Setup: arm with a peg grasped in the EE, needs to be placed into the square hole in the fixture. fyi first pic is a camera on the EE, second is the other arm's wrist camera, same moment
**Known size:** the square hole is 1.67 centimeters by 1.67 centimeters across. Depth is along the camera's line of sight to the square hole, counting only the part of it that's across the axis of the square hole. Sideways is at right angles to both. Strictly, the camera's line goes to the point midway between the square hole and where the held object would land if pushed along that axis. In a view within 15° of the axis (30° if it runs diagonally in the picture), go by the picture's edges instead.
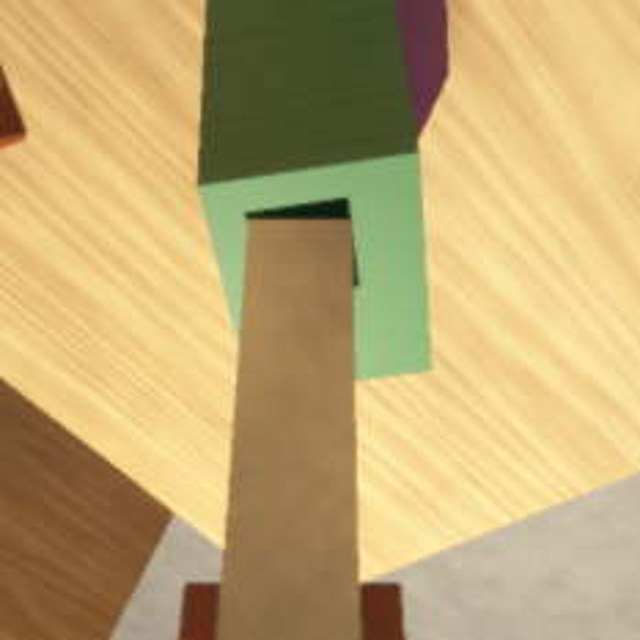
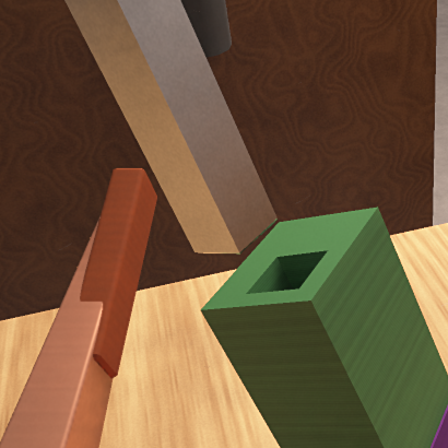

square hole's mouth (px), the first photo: (304, 251)
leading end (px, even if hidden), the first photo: (301, 262)
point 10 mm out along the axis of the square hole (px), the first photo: (306, 289)
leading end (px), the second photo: (237, 238)
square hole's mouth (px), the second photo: (287, 271)
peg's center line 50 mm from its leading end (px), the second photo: (140, 35)
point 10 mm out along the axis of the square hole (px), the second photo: (271, 239)
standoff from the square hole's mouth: 16.9 mm
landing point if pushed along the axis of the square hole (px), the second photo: (267, 294)
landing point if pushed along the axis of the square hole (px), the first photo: (298, 196)
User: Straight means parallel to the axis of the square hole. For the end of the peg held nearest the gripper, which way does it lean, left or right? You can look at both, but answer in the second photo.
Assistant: right
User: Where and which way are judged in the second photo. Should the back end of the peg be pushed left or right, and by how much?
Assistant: Left, 2.0°
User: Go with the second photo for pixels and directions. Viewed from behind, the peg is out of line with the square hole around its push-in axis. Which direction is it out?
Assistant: Clockwise
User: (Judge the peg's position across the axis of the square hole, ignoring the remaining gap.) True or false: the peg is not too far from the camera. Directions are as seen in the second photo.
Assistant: True
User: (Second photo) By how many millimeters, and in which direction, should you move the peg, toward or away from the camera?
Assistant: 6.7 mm away from the camera
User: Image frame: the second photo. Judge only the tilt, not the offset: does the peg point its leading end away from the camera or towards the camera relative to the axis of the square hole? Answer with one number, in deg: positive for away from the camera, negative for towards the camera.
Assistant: +1.8
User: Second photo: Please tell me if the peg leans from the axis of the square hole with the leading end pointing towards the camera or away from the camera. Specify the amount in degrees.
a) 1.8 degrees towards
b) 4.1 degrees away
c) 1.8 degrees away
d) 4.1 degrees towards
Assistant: c
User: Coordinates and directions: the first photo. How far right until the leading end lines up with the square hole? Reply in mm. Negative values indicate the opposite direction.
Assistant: +0.6
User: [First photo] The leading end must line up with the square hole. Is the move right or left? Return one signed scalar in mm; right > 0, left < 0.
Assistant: +0.6
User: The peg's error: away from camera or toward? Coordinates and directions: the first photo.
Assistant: Toward the camera.
